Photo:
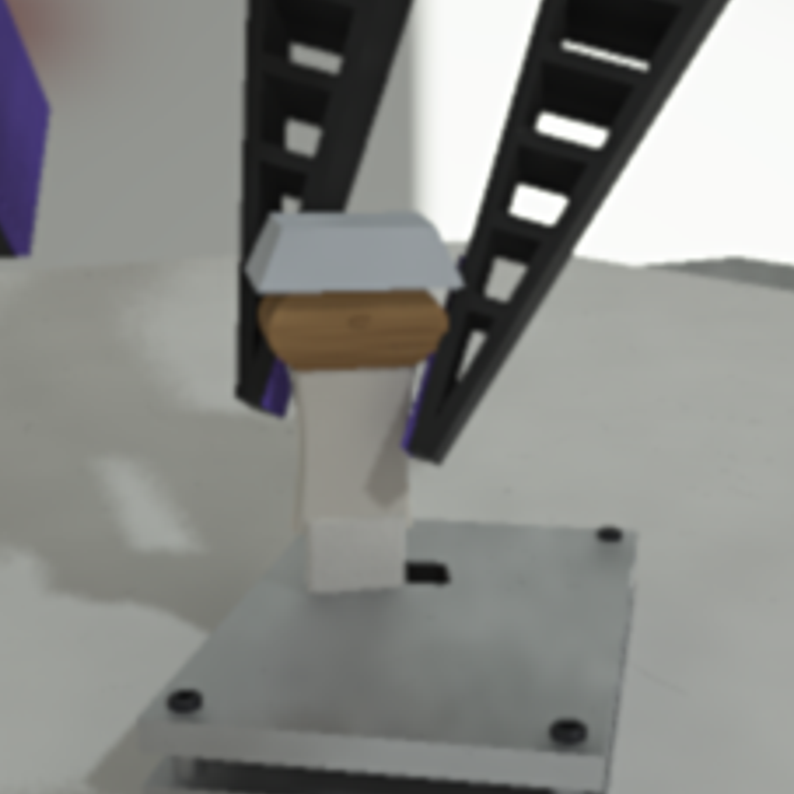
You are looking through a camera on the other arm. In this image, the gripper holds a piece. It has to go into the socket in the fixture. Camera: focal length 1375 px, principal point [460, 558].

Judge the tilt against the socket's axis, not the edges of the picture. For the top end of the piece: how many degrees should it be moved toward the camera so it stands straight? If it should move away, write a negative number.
-5°
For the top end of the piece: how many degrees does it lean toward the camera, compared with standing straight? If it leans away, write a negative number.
+5°
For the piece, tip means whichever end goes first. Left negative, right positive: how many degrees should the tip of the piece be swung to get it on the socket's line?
2°
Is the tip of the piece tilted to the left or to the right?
The tip is tilted to the left.
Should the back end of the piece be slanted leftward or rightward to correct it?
It should be slanted leftward.
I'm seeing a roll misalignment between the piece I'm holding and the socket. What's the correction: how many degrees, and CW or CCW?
25° CW
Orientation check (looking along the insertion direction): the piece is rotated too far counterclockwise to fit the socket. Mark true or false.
True
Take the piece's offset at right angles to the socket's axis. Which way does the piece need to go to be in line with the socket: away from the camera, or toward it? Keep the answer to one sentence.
It needs to go away from the camera.
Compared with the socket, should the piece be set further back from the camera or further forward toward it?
Further back
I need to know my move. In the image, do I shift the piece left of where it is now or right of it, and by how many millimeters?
Right of it, 9.9 mm
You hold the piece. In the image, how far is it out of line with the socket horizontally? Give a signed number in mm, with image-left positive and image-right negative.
+9.9 mm
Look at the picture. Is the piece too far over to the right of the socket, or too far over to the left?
left
